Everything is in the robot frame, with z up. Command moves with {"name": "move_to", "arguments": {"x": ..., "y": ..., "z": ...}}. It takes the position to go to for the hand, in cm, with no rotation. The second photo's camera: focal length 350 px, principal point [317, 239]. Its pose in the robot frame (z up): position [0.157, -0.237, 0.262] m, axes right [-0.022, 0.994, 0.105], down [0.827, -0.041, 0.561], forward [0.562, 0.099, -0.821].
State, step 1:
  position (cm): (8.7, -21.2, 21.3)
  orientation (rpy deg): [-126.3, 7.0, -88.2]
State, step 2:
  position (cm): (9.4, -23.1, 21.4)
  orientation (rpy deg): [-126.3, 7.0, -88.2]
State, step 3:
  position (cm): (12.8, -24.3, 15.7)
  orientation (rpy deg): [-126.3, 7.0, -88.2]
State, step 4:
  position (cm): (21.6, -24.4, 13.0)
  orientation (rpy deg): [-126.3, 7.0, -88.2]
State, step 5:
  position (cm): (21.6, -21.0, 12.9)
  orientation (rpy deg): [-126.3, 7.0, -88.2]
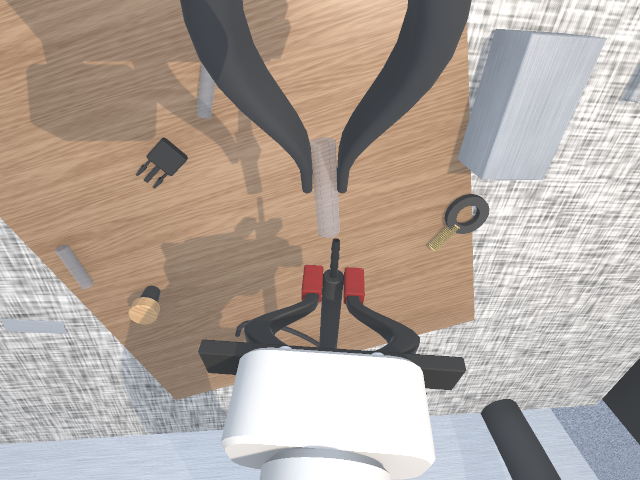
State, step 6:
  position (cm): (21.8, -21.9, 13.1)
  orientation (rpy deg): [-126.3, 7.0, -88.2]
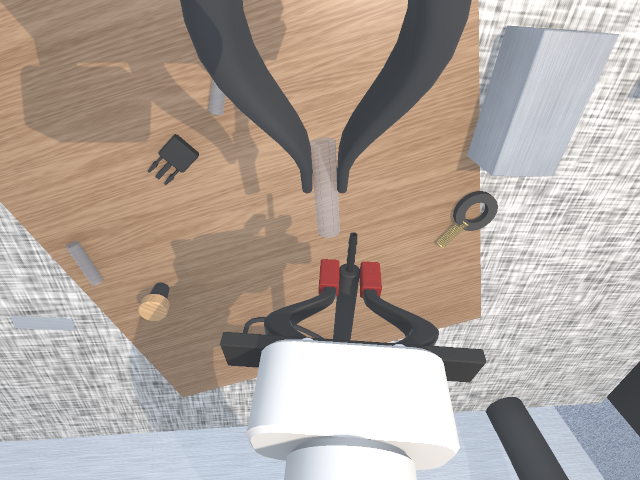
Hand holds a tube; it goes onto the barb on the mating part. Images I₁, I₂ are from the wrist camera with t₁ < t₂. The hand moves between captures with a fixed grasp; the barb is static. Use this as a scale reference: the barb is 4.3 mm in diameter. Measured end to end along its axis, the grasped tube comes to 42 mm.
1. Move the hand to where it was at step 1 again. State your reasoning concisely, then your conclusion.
Now at (21.8, -21.9, 13.1)
Move by (-13.1, 0.7, 8.2)
x: 21.8 - 13.1 = 8.7
y: -21.9 + 0.7 = -21.2
z: 13.1 + 8.2 = 21.3
Final answer: {"name": "move_to", "arguments": {"x": 8.7, "y": -21.2, "z": 21.3}}
